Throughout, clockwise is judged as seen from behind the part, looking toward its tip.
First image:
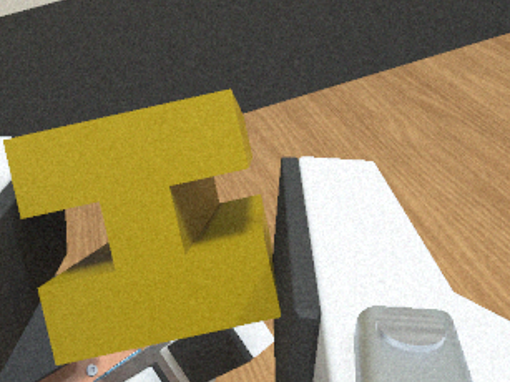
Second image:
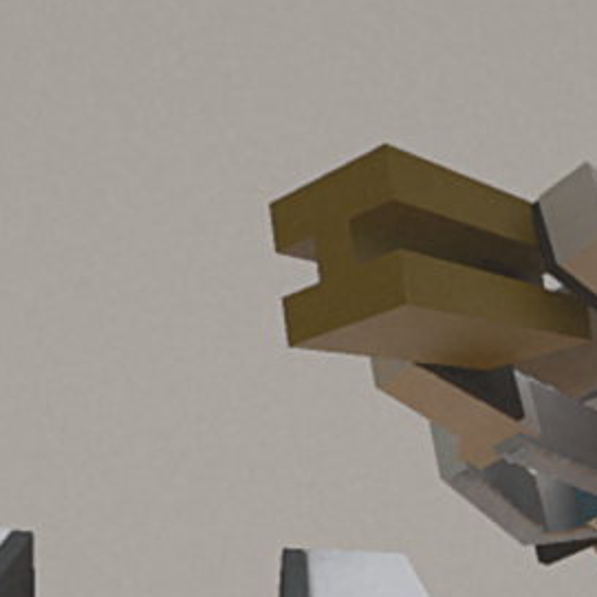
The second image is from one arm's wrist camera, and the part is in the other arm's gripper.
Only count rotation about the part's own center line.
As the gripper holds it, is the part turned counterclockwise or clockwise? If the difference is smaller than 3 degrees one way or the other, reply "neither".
Counterclockwise
